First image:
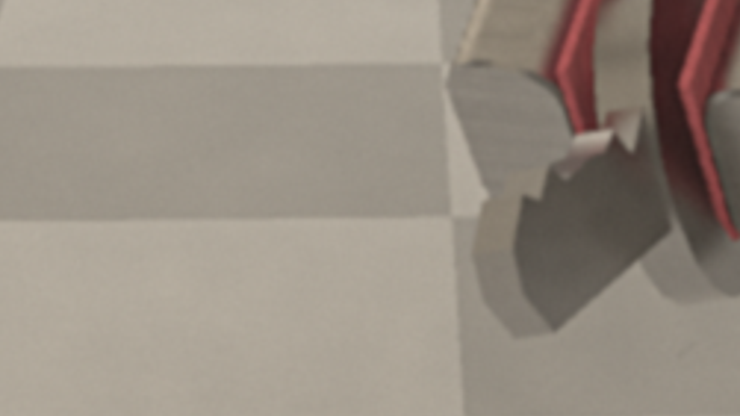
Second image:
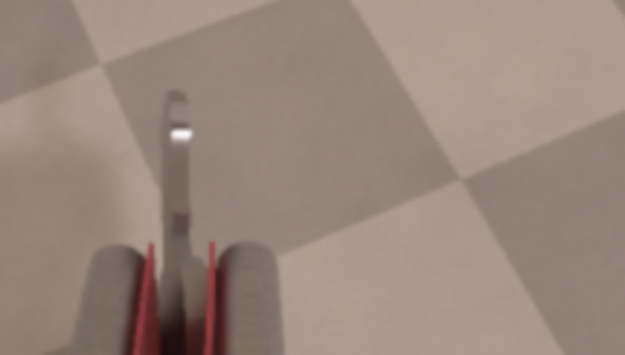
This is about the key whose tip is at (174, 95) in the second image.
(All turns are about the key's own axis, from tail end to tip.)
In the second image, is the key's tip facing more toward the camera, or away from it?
away
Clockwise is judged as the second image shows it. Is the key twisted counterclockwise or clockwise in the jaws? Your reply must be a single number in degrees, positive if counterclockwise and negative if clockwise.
-15
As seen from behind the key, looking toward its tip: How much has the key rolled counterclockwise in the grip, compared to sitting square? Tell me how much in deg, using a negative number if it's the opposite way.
-15
